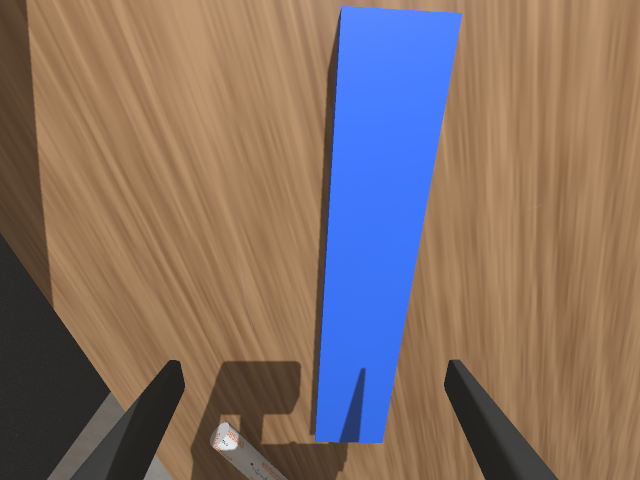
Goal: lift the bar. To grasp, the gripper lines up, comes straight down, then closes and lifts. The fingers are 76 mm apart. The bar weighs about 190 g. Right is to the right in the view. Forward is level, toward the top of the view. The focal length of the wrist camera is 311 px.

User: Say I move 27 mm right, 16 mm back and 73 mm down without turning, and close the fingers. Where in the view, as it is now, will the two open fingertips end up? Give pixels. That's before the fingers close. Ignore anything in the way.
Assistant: [294, 286] and [439, 287]

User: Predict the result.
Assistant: It's held firmly, and lifts cleanly.
